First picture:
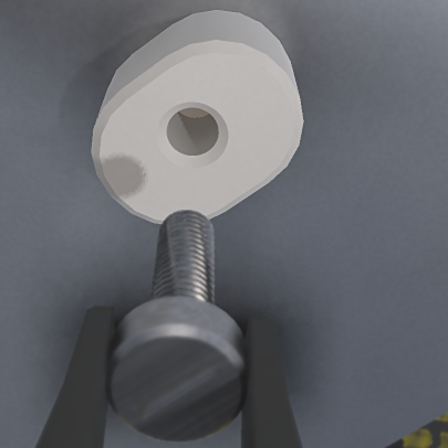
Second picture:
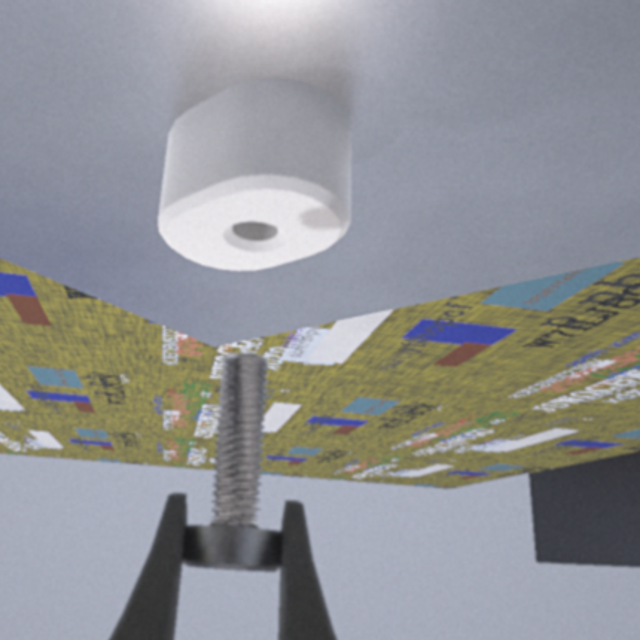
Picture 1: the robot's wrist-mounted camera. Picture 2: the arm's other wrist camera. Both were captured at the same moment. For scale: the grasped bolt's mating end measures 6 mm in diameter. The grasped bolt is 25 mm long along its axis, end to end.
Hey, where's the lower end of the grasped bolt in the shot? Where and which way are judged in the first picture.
[186, 232]
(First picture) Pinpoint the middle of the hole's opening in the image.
[192, 135]
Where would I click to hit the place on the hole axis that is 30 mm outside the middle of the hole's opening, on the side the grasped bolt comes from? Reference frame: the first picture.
[183, 262]
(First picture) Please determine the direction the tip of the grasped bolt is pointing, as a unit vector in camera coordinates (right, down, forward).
[0.01, -0.35, 0.94]
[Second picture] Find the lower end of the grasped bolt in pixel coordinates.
[245, 359]
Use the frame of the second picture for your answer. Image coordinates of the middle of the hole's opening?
[254, 237]
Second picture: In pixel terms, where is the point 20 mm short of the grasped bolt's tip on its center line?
[234, 524]
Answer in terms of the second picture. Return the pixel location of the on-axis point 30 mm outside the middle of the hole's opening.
[240, 451]
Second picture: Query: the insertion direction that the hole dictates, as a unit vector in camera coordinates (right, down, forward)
[0.06, -0.94, 0.32]
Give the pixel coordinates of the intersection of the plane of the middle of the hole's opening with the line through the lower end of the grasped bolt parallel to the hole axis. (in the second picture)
[254, 226]
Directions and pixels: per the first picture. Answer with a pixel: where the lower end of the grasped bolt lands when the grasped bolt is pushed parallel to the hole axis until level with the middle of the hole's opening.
[191, 158]
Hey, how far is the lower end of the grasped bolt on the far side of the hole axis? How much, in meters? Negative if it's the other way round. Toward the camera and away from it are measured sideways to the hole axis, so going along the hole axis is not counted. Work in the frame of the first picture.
+0.0032
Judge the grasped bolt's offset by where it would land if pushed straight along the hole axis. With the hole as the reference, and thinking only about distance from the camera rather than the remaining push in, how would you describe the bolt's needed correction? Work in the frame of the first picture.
Closer to the camera
